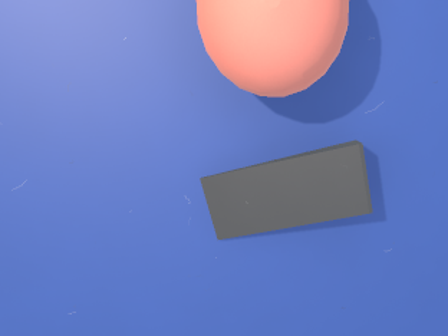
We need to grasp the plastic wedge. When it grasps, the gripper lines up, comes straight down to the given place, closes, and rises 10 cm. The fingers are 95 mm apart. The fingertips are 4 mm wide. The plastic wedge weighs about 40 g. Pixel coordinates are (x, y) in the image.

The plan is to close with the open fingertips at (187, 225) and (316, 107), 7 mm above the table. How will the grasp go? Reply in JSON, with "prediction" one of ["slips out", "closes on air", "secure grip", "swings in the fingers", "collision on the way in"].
{"prediction": "slips out"}
